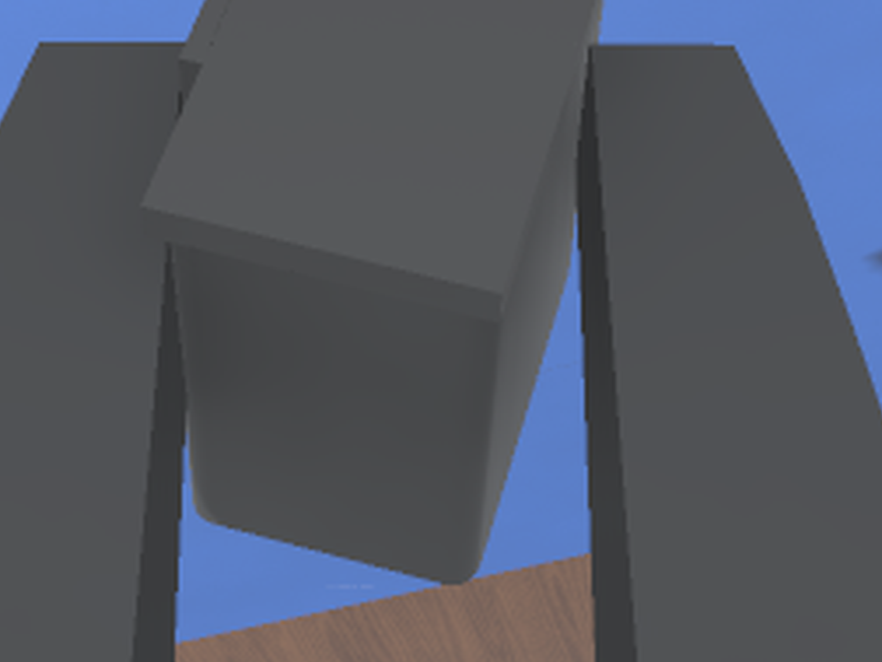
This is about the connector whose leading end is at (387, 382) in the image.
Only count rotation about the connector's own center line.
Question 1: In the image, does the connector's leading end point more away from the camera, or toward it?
Away
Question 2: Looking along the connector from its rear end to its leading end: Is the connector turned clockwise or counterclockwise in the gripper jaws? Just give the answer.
Clockwise
